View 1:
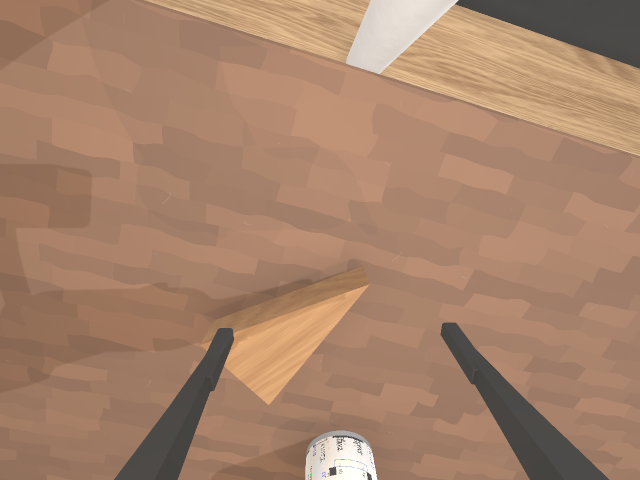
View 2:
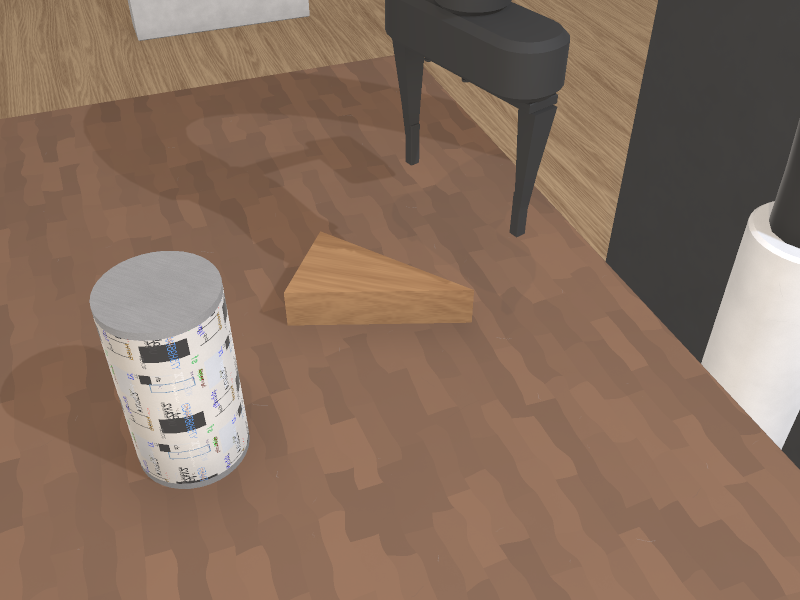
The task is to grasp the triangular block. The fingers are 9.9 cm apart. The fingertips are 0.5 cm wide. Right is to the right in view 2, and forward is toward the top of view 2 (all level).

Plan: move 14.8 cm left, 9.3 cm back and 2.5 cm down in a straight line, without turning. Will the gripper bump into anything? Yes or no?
No
